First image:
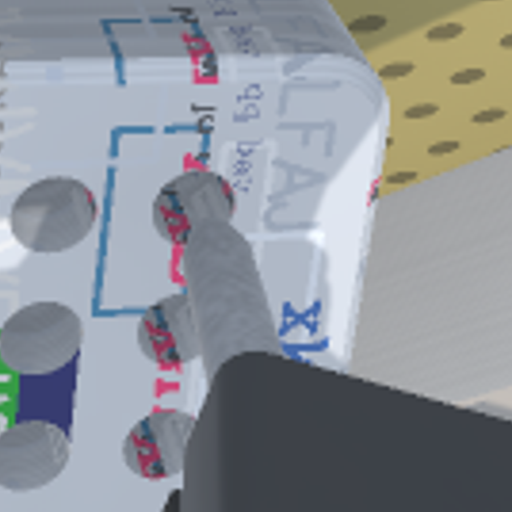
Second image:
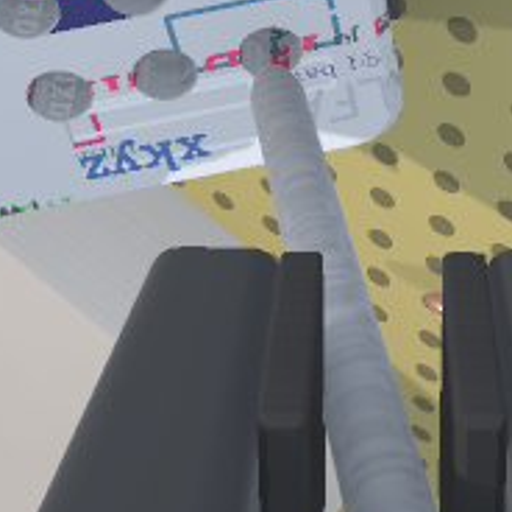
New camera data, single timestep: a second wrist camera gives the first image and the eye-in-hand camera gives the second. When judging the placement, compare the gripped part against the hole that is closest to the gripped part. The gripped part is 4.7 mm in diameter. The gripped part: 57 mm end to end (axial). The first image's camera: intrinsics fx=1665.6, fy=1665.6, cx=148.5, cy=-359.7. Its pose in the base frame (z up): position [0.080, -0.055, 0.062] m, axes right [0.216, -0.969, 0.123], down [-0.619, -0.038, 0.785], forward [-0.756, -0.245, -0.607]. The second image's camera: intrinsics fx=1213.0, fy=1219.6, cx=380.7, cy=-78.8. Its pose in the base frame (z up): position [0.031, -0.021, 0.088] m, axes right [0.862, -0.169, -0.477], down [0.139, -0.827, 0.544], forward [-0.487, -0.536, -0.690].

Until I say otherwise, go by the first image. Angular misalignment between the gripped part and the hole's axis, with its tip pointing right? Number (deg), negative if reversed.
4
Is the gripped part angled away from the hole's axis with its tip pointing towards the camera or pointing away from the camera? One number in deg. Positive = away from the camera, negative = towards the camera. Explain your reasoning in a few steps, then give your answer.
If it were straight, the gripped part would be seen about 40° from end-on
It's seen about 29° from end-on
Its rear end leans 40 - 29 = 11° towards the camera, so its tip points away from the camera
=> 11
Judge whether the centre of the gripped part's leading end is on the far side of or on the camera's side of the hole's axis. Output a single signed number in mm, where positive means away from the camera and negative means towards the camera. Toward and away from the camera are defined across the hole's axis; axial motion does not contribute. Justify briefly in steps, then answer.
The first image: tip at (211, 239), hole at (194, 208)
The second image: tip at (272, 80), hole at (271, 53)
Let g be the gap along the axis, d the offset away from the first image's camera, and s the offset to the right in the first image
s ≈ 0.3 mm
In the first image it looks 2.2 mm out along the axis: 0.62 g + 0.78 d = 2.2
In the second image it looks 0.0 mm across the axis (right is positive): -0.81 d + 0.59 s = 0.0
Solving: g = 3.3 mm, d = 0.2 mm
=> 0.2
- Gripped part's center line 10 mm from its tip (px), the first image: (233, 321)
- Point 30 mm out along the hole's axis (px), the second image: (283, 323)
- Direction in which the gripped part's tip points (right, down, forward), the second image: [-0.21, -0.36, 0.91]
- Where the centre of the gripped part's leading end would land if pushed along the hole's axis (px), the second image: (271, 56)
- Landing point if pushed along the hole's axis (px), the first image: (199, 208)
